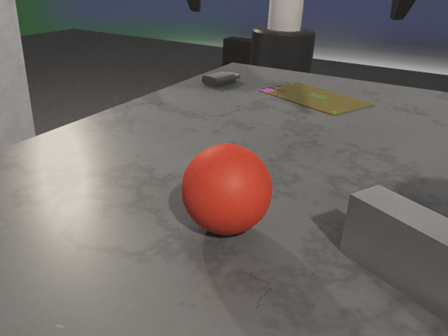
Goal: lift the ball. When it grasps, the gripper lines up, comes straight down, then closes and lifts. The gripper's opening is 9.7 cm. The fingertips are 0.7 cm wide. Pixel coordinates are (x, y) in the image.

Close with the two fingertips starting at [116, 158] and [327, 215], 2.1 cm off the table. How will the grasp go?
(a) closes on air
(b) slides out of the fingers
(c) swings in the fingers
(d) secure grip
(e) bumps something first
d
